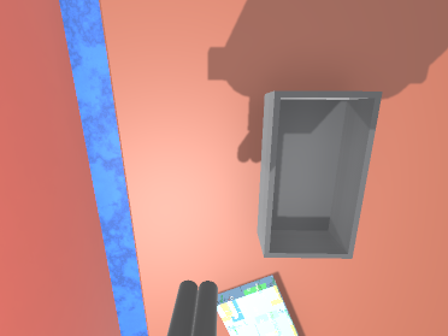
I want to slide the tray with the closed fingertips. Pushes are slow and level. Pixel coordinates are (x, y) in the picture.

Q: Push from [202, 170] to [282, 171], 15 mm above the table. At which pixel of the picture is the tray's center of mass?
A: [306, 173]

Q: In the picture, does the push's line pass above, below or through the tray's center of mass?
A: Through it

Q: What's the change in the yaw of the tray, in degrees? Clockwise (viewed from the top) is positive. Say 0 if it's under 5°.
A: 0
